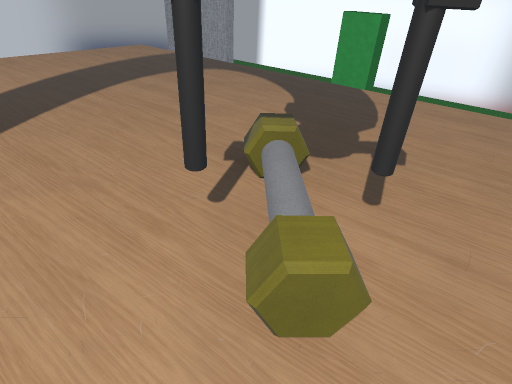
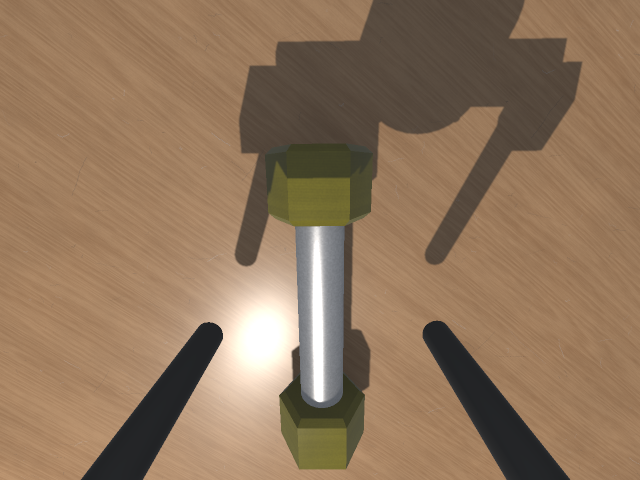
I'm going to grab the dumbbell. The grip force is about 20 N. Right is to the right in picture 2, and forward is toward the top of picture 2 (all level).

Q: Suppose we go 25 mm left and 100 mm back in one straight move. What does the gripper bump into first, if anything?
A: Nothing
